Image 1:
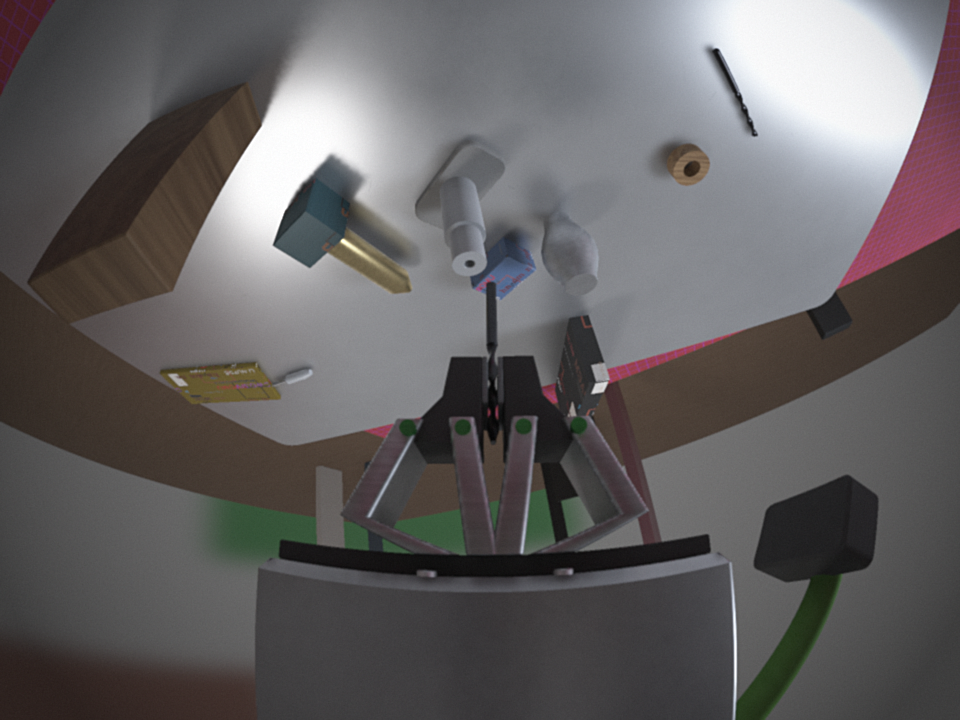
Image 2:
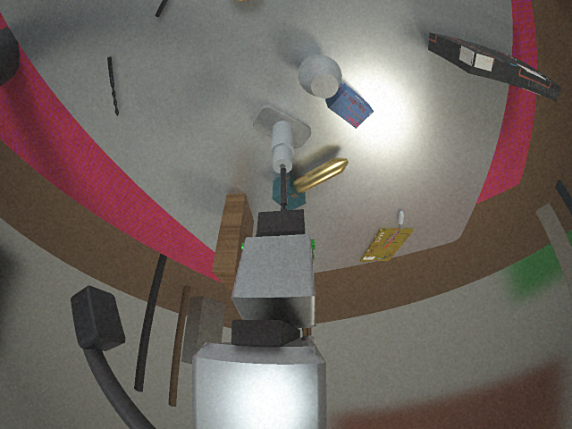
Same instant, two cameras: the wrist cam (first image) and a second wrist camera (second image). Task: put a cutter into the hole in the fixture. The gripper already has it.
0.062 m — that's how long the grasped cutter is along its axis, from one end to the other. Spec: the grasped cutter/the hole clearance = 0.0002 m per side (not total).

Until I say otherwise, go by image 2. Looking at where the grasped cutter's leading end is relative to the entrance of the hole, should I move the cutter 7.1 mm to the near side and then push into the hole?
Not yet. That move goes the wrong way. Swing the cutter's rear end 8° to the near side, pivoting on its leading end. Move the cutter 7.1 mm to the far side. Then push it straight in.
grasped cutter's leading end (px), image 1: [491, 284]
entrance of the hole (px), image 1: [469, 264]
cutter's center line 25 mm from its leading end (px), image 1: [491, 338]
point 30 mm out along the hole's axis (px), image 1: [479, 324]
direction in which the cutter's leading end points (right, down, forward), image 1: [-0.01, -0.86, 0.50]
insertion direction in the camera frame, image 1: [-0.14, -0.85, 0.50]
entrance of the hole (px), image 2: [282, 166]
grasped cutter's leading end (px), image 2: [283, 168]
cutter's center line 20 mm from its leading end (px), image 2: [283, 193]
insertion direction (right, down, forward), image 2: [0.01, -0.79, 0.61]
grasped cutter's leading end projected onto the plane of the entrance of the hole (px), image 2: [283, 158]
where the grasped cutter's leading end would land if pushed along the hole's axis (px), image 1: [487, 264]
